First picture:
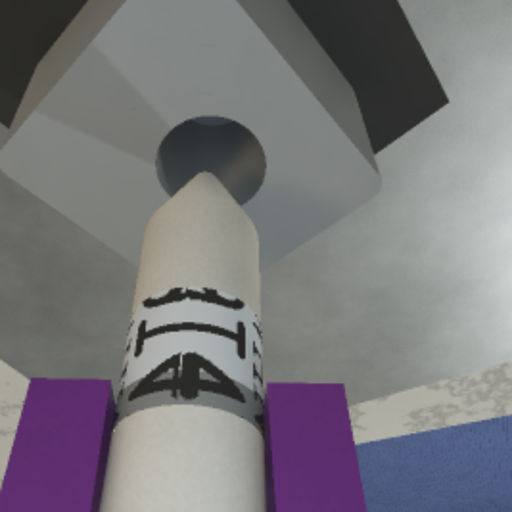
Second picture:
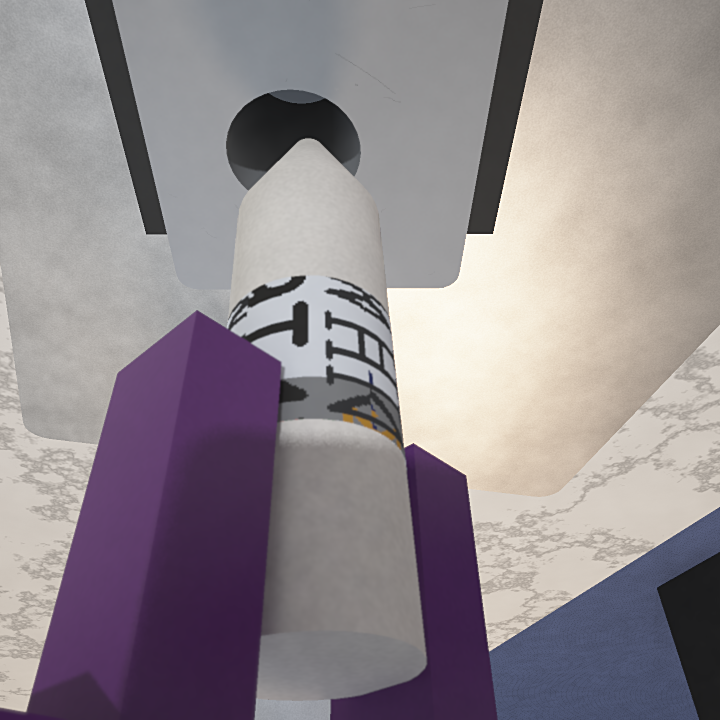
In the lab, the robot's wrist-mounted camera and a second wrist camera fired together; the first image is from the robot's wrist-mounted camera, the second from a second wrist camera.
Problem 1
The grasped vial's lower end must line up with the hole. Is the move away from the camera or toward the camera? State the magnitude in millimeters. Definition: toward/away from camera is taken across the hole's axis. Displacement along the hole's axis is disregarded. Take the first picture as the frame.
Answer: toward, 2.9 mm
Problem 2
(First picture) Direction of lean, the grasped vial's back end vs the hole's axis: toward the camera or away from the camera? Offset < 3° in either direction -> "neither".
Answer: neither
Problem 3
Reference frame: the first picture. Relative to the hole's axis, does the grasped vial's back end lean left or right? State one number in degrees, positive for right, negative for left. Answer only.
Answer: -1
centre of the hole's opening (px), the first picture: (211, 168)
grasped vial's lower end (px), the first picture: (205, 183)
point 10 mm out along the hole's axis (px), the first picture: (210, 194)
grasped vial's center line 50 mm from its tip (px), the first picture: (194, 351)
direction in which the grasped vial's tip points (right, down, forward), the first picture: [0.01, -0.78, 0.62]
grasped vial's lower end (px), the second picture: (308, 152)
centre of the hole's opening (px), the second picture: (293, 153)
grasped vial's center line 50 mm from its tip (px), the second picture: (309, 357)
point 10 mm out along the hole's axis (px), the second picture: (292, 184)
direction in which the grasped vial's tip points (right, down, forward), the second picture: [-0.05, -0.77, 0.64]
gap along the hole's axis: 1.6 mm
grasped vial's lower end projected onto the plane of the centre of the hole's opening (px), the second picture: (308, 147)
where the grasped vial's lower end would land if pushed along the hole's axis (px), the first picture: (205, 179)
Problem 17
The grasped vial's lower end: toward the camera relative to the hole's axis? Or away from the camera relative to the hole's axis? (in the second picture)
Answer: toward
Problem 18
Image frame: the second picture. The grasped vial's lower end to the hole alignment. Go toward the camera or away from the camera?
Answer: away
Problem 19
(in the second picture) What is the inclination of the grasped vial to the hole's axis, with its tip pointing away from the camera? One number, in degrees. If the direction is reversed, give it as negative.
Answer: -1
